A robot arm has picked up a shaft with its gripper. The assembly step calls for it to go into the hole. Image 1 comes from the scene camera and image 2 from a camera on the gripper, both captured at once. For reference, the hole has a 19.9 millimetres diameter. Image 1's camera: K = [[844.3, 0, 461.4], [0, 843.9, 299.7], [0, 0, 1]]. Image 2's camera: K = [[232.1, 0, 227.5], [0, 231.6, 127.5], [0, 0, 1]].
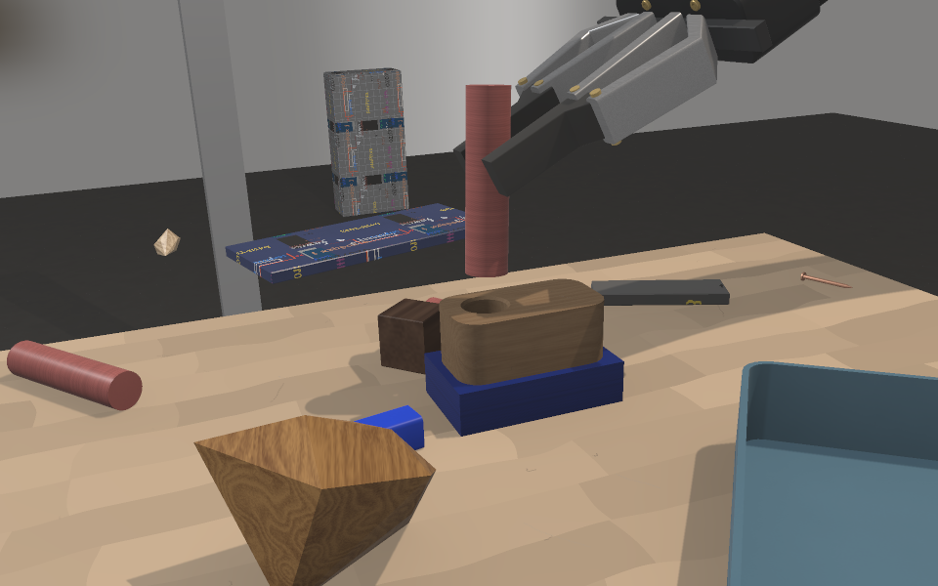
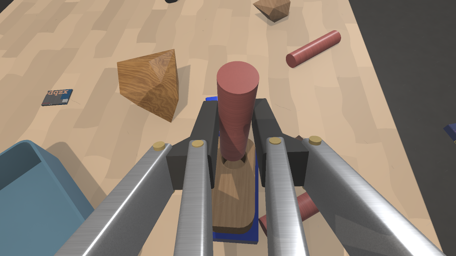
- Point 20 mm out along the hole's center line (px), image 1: [484, 262]
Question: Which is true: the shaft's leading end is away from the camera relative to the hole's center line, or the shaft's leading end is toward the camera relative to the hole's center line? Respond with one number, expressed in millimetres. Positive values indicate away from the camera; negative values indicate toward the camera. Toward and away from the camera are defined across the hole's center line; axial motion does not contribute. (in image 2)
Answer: -0.9
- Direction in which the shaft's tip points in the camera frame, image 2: [-0.01, 0.48, 0.88]
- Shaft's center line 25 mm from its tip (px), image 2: [233, 134]
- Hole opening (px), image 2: [233, 157]
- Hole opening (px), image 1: [485, 304]
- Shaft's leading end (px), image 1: [486, 272]
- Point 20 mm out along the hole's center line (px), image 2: [232, 145]
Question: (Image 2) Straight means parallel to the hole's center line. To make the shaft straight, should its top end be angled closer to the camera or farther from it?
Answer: It should be angled farther from the camera.
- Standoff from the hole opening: 15.2 mm
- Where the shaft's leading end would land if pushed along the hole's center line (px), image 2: [233, 158]
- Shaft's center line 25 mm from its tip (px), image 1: [487, 216]
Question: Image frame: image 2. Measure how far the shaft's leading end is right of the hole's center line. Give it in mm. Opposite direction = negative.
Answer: -0.1
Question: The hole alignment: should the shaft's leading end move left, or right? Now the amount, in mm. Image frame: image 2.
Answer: Right, 0.1 mm
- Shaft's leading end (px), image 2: [232, 149]
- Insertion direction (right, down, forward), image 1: [0.03, 0.94, 0.35]
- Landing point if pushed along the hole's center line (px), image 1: [487, 304]
